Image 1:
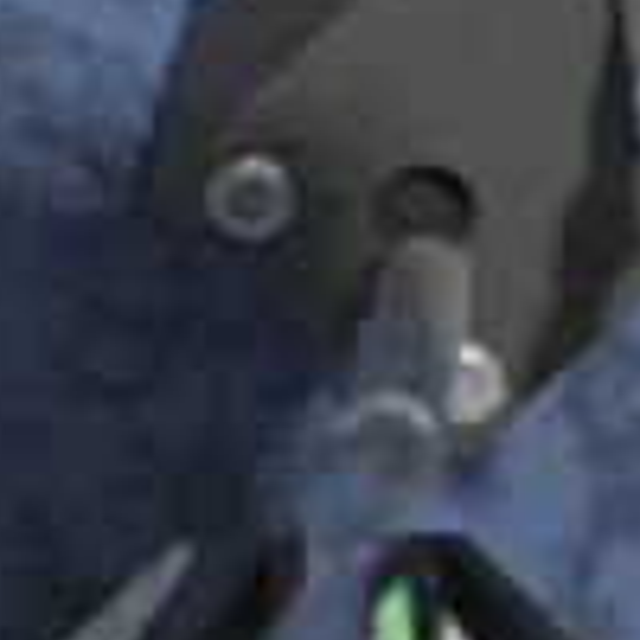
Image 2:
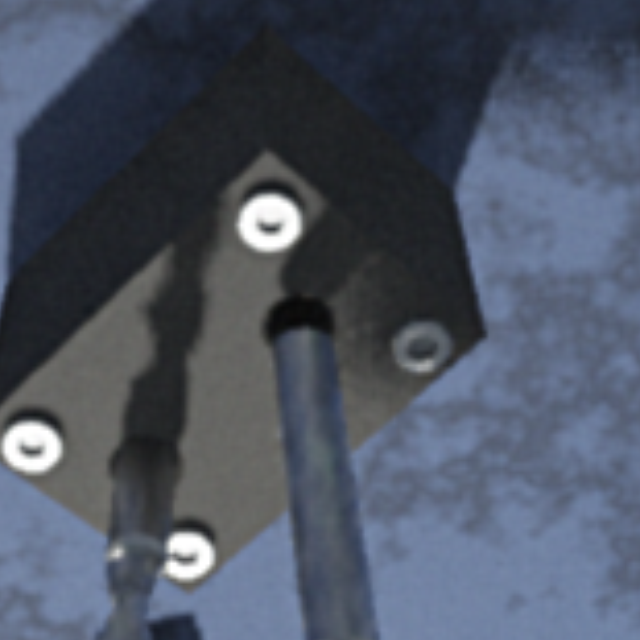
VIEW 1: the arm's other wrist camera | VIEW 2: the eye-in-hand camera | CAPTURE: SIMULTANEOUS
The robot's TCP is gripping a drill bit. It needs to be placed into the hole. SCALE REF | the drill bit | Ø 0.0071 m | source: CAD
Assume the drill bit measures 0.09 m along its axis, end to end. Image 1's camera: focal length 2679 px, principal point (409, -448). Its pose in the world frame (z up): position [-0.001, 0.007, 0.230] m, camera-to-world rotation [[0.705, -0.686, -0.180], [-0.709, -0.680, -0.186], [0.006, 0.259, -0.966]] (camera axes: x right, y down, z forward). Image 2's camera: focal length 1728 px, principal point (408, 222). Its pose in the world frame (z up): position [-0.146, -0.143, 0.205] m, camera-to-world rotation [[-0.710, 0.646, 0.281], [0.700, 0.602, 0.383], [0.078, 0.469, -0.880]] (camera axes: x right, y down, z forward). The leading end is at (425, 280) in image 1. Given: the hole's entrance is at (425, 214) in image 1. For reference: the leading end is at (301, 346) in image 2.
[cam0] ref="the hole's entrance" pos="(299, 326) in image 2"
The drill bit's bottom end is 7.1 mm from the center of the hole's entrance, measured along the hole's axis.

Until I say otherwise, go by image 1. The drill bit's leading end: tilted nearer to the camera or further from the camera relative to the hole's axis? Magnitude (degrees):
further, 15°

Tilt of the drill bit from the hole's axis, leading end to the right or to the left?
right

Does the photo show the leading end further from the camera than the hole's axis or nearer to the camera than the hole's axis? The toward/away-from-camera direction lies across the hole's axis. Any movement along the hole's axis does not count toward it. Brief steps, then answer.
Image 1: leading end at (425, 280), hole at (425, 214)
Image 2: leading end at (301, 346), hole at (299, 326)
Let g be the gap along the axis, d the offset away from image 1's camera, and s the offset to the right in image 1
s ≈ -0.1 mm
In image 1 it looks 4.9 mm out along the axis: 0.48 g + 0.88 d = 4.9
In image 2 it looks 2.2 mm out along the axis: 0.52 g - 0.85 d = 2.2
Solving: g = 7.0 mm, d = 1.7 mm
Answer: further
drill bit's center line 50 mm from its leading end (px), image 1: (374, 507)
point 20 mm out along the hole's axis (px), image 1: (428, 351)
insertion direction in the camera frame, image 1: [-0.01, -0.26, 0.97]
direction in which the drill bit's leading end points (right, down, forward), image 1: [0.07, 0.00, 1.00]
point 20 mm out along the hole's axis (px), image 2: (304, 427)
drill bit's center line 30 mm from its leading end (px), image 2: (332, 572)
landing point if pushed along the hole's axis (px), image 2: (300, 313)
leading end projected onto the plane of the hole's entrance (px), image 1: (424, 234)

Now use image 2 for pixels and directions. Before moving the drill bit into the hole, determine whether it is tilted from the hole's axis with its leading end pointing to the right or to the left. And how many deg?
left, 4°

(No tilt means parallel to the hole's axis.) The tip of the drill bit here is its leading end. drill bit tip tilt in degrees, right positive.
-4
